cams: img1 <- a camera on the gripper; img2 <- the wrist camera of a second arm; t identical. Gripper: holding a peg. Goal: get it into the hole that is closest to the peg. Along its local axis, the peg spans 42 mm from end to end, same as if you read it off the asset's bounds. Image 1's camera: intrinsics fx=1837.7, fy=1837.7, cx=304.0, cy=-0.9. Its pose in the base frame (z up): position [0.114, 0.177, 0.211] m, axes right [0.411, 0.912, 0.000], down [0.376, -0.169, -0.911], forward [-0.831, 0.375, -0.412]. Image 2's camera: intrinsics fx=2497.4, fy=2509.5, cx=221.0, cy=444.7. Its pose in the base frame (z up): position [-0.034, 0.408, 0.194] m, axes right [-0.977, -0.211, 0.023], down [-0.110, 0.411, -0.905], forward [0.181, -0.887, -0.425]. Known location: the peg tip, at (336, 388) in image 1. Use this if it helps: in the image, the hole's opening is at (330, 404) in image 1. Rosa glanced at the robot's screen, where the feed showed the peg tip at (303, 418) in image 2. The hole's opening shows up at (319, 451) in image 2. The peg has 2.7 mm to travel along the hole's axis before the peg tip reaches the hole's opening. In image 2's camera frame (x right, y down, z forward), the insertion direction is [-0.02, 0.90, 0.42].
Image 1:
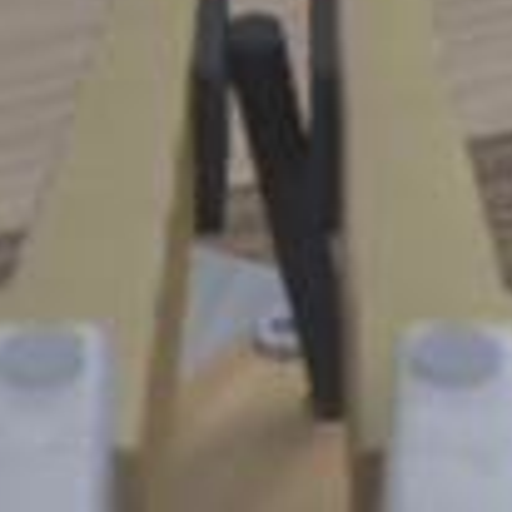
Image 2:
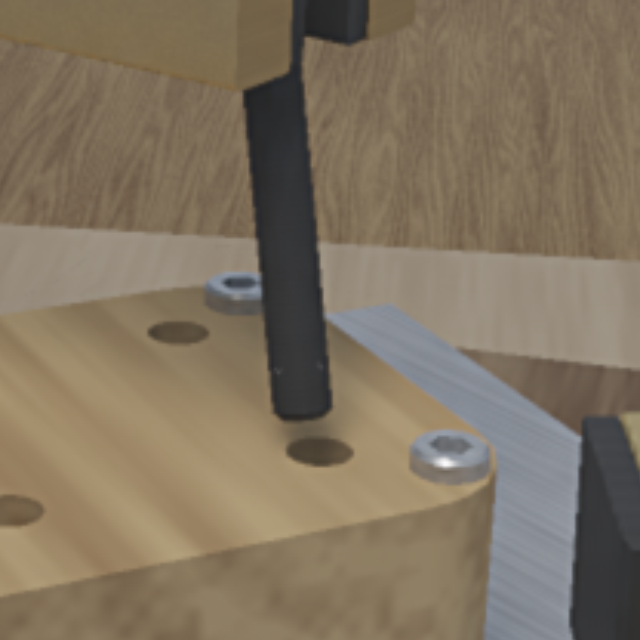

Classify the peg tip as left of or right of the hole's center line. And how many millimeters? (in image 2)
Left, 1.3 mm
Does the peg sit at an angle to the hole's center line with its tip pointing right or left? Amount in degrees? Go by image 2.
Right, 8 deg
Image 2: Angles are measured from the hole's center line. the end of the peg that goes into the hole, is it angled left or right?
right
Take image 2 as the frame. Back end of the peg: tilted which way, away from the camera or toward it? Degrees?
Away from the camera, 16°
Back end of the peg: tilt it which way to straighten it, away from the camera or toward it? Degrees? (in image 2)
Toward the camera, 16°
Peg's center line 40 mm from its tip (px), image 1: (256, 49)
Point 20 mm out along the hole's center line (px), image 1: (332, 209)
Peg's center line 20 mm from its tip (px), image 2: (279, 158)
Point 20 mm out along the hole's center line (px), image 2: (330, 208)
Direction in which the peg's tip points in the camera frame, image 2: [0.10, 0.98, 0.15]
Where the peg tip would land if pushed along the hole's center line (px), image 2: (302, 449)
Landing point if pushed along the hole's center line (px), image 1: (336, 413)
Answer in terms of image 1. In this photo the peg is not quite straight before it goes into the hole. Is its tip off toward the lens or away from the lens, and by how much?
Away from the lens, 16°
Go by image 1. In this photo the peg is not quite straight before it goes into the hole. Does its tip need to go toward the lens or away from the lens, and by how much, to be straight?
Toward the lens, 16°
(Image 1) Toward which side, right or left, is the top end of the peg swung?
left
